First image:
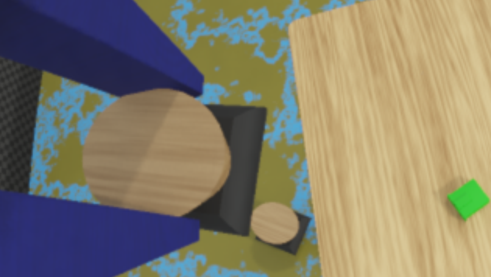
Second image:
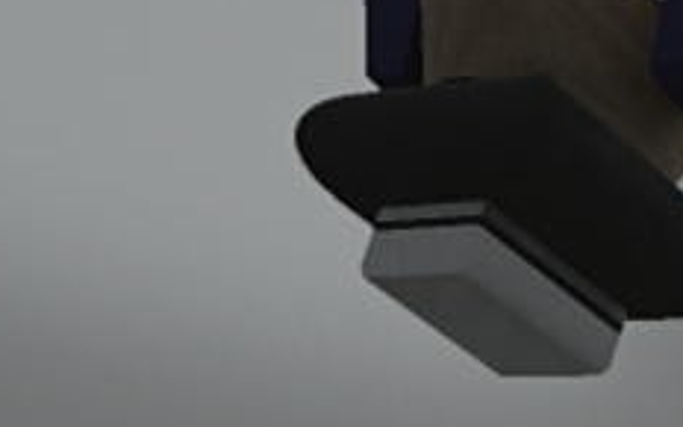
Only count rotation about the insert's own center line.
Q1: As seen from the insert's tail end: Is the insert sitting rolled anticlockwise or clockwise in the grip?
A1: clockwise

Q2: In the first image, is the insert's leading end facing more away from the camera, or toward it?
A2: away
